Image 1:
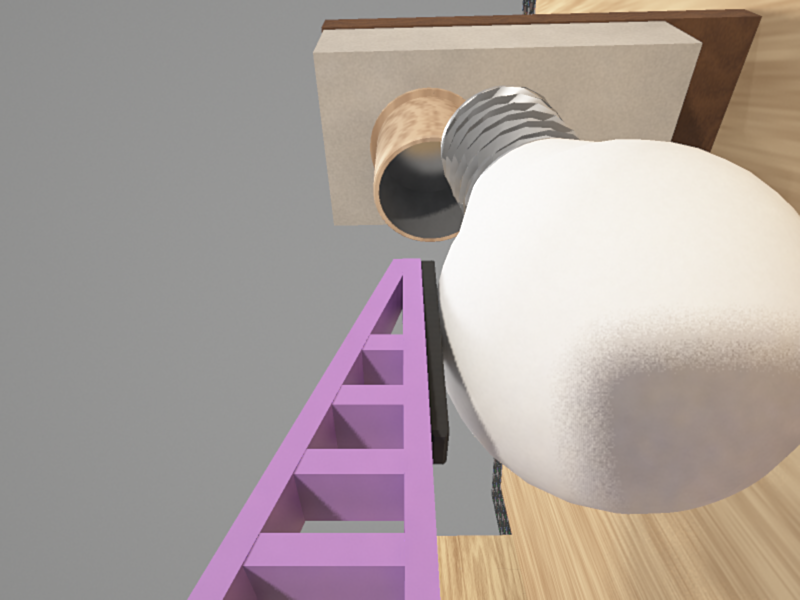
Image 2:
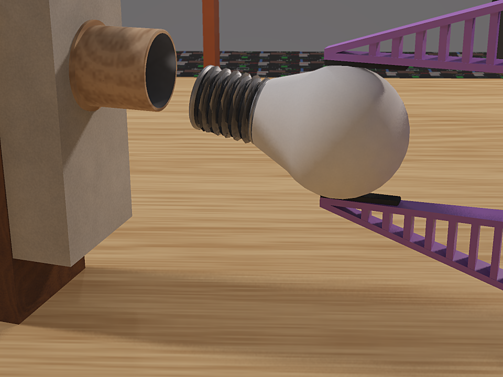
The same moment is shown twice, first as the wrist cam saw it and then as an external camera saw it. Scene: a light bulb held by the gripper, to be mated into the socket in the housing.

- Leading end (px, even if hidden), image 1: [496, 142]
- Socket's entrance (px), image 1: [432, 193]
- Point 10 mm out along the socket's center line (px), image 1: [434, 213]
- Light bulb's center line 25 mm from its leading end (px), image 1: [535, 203]
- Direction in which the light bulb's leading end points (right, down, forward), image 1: [-0.14, -0.67, 0.73]
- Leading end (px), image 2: [202, 96]
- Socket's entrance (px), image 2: [161, 70]
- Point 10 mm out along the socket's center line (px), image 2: [186, 72]
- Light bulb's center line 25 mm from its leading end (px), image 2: [262, 112]
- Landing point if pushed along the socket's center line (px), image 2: [180, 95]
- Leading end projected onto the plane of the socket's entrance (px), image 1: [490, 126]

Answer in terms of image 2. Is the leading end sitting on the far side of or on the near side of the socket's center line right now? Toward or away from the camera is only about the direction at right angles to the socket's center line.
Far side

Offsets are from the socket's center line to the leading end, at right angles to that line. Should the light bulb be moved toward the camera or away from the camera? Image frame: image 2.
toward the camera

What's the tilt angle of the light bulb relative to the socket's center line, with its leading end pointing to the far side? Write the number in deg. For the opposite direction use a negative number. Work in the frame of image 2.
1
